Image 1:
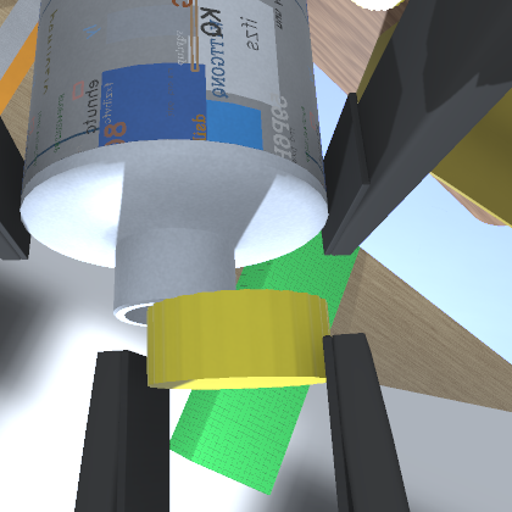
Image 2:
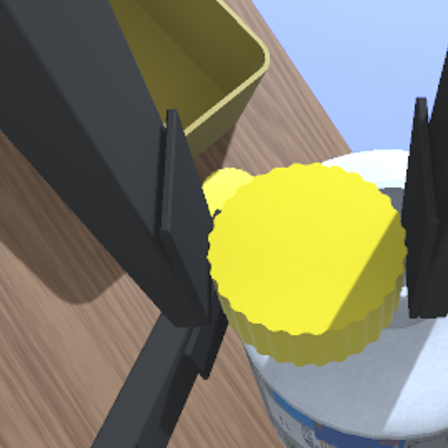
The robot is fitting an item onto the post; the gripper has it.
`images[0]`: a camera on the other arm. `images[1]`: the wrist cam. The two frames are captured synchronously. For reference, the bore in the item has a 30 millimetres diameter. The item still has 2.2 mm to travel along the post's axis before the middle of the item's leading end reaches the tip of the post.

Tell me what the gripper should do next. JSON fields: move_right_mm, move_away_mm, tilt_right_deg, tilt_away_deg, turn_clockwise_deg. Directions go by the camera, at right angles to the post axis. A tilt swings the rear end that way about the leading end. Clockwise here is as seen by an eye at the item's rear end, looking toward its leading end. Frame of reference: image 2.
{"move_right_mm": 16.4, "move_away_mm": 11.5, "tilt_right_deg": 0, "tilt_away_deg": -3, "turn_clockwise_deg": 0}
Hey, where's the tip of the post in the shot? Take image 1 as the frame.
[175, 316]
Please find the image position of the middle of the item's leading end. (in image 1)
[236, 309]
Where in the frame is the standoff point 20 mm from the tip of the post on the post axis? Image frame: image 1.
[175, 407]
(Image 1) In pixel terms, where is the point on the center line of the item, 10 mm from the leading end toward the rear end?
[238, 360]
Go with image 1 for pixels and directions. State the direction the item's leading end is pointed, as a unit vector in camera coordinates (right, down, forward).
[-0.03, -0.95, 0.30]
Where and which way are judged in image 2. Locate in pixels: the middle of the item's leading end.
[310, 281]
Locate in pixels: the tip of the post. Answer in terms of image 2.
[393, 235]
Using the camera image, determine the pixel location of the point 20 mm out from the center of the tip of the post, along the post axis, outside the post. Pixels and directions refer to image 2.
[399, 182]
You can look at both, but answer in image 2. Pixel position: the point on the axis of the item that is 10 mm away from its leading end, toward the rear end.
[307, 256]
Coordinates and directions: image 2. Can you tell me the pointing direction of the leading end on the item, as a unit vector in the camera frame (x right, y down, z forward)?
[0.05, 0.44, 0.89]
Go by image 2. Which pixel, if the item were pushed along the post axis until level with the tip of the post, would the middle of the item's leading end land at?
[310, 286]
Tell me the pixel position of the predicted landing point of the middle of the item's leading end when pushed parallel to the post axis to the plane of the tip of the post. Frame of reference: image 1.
[235, 298]
